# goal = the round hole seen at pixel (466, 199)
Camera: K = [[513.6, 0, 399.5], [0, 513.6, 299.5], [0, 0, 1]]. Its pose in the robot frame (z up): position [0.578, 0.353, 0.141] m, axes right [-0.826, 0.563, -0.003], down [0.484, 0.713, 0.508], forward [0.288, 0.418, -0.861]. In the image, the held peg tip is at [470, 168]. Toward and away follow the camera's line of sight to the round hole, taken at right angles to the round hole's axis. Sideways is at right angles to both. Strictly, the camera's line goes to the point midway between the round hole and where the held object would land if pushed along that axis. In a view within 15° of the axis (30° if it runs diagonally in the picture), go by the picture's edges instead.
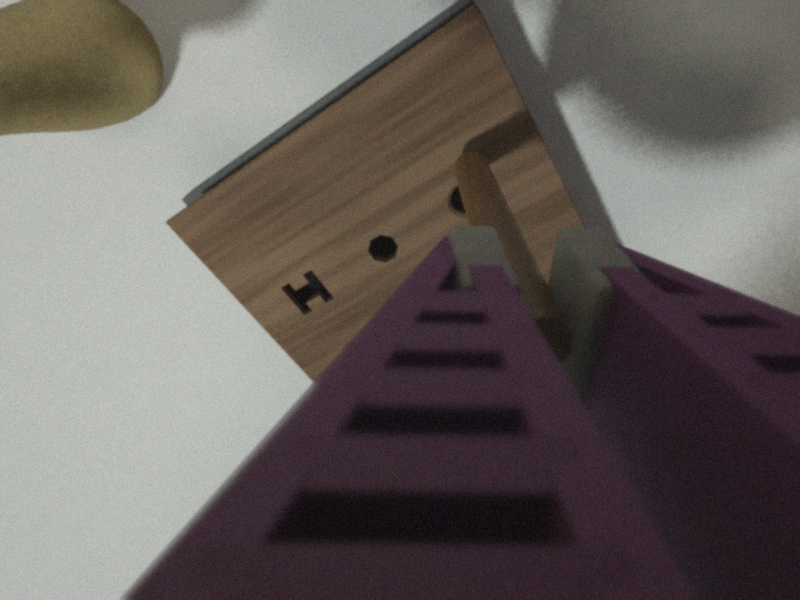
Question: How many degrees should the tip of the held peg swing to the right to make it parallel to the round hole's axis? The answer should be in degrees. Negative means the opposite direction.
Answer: 0
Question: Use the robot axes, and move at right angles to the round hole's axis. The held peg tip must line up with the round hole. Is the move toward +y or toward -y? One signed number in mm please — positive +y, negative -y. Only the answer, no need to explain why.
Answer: 8.2
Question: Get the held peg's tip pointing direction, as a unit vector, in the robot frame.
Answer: [-0.01, 0.00, -1.00]
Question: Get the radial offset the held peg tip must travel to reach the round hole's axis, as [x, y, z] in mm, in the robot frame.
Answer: [5.0, 8.2, 0.0]
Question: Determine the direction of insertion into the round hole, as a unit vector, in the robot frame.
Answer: [0.00, 0.00, -1.00]
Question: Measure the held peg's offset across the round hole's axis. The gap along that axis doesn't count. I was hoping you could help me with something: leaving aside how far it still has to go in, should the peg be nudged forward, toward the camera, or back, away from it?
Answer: back
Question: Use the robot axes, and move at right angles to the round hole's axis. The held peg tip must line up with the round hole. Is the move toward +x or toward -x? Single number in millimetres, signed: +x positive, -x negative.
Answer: 5.0
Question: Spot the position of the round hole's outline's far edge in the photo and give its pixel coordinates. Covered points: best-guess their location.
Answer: [471, 213]
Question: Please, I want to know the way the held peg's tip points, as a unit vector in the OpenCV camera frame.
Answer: [0.01, -0.51, 0.86]
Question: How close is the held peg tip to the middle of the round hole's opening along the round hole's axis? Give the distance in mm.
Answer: 7.0 mm
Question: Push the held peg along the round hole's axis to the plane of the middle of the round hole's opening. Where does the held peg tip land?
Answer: [467, 159]
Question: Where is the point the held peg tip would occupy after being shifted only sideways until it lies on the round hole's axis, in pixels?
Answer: [470, 210]
